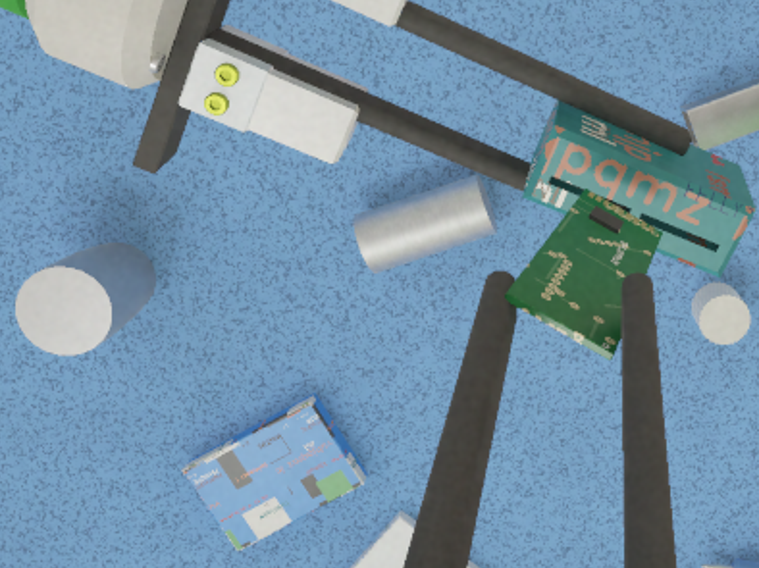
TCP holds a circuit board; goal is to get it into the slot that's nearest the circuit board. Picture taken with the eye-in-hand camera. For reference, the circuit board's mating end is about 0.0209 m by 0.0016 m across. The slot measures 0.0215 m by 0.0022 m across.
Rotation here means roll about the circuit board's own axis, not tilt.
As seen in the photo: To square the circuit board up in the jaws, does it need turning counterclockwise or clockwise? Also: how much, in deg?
counterclockwise, 27°
